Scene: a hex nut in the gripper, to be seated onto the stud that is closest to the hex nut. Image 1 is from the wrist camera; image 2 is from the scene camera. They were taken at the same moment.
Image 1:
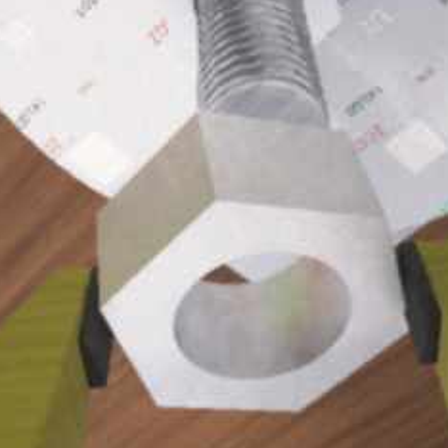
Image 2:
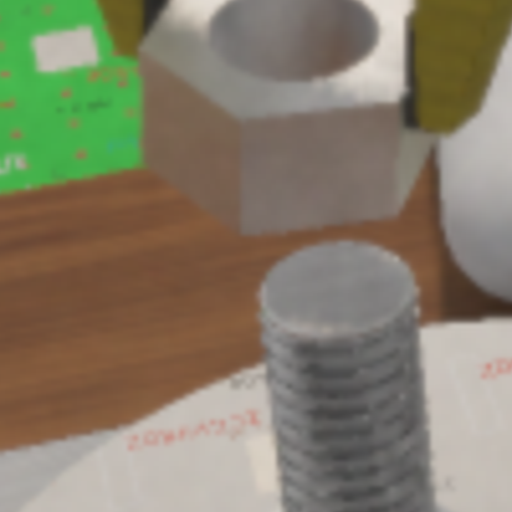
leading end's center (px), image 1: (240, 226)
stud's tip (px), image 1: (264, 140)
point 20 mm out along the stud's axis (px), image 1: (274, 228)
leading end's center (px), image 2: (293, 146)
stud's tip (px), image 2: (336, 285)
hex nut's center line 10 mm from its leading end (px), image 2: (293, 78)
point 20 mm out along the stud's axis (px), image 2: (322, 149)
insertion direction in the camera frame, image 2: [0.07, 0.91, 0.42]
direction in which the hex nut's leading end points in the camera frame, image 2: [-0.02, 0.88, 0.47]
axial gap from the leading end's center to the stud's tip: 19 mm
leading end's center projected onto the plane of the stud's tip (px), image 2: (307, 276)
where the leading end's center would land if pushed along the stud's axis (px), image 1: (234, 141)
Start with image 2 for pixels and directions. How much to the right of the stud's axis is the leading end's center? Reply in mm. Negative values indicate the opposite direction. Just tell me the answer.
-3
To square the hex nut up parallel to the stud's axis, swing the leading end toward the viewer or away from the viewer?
toward
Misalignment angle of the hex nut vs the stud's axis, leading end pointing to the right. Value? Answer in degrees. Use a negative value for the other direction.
-5
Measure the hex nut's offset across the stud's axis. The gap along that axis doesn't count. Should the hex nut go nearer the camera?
Yes
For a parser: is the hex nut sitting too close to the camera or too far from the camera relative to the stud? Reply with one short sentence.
It is too far from the camera.
